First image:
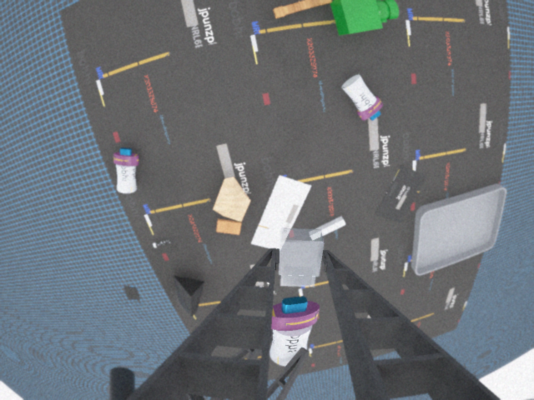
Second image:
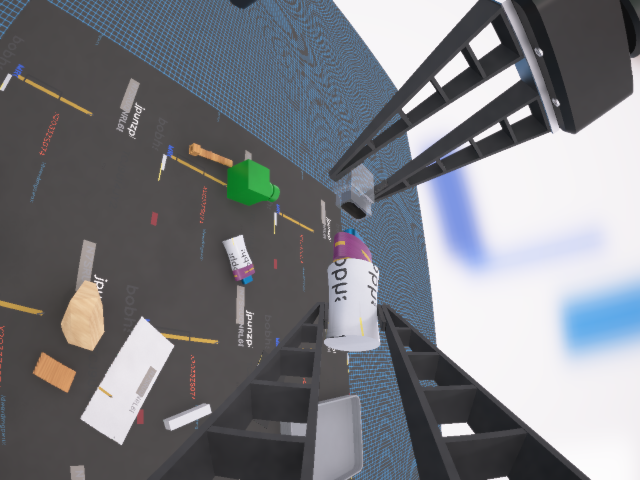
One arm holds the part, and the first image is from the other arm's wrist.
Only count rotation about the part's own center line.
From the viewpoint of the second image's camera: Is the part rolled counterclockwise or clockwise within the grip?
counterclockwise
